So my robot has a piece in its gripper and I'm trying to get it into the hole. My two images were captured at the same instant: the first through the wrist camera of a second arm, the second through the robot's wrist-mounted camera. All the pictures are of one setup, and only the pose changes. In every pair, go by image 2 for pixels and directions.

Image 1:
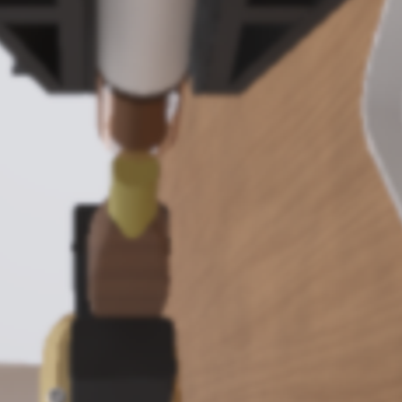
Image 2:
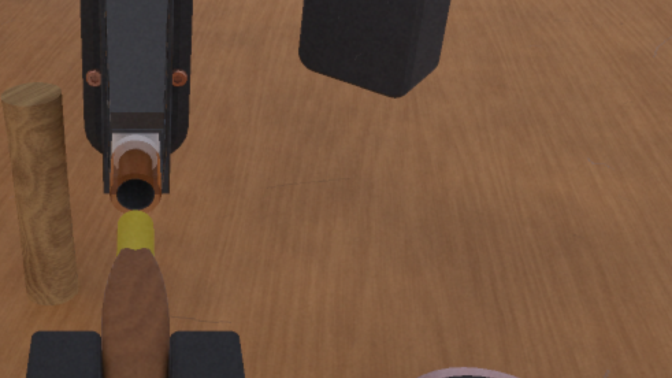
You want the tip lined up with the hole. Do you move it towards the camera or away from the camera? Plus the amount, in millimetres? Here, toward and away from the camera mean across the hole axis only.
0.0 mm
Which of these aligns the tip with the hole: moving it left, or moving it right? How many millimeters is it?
0.0 mm
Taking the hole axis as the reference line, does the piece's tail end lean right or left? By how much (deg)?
0°
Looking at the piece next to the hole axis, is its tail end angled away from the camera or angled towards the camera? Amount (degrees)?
0°
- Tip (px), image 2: (135, 224)
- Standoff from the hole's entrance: 9.1 mm

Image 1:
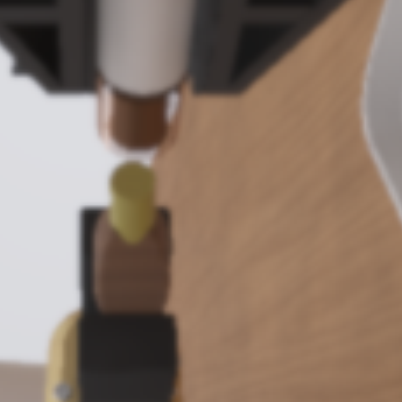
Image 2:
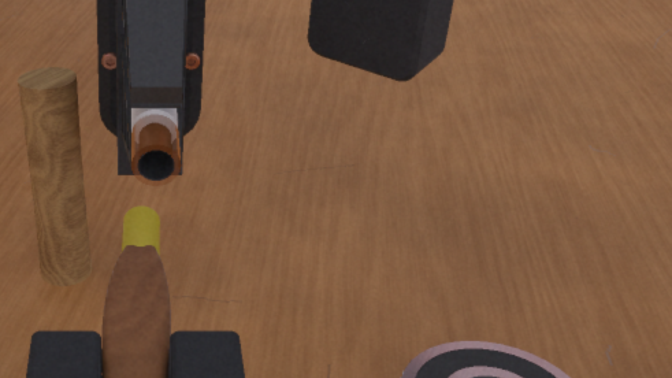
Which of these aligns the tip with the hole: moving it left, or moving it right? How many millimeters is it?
Right, 2.9 mm
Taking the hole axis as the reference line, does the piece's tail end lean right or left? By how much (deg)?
Left, 2°
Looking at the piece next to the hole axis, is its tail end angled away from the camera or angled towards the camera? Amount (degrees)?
Away, 2°
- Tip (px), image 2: (141, 219)
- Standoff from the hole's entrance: 17.4 mm

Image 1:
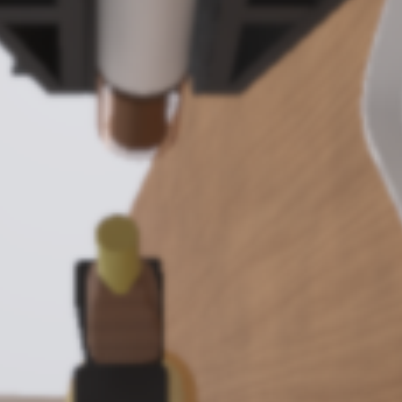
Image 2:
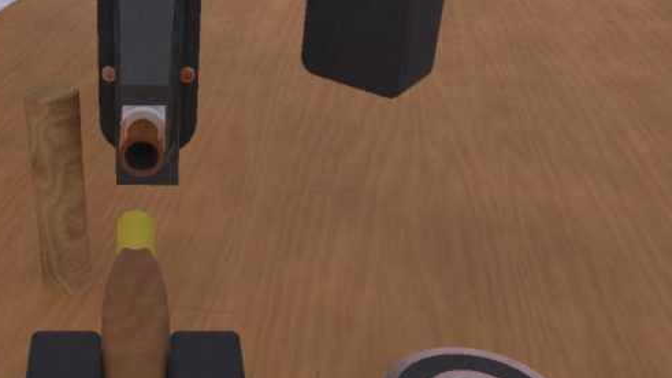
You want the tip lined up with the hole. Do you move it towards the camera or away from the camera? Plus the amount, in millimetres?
Away, 2.0 mm
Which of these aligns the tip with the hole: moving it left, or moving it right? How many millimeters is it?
Right, 0.6 mm
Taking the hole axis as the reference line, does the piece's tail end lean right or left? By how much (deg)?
Right, 2°
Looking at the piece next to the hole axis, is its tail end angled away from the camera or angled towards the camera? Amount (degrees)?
Away, 3°
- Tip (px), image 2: (135, 224)
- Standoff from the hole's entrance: 27.9 mm
